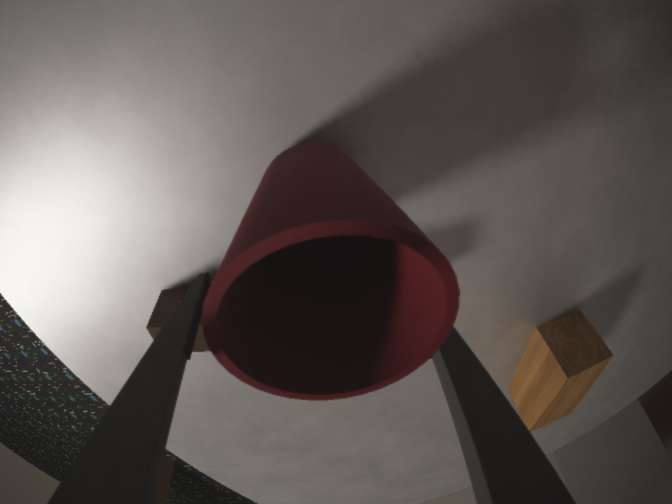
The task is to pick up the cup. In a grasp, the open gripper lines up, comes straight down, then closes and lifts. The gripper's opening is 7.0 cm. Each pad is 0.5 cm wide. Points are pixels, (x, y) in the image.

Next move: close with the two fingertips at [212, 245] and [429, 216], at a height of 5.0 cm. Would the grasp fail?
No.
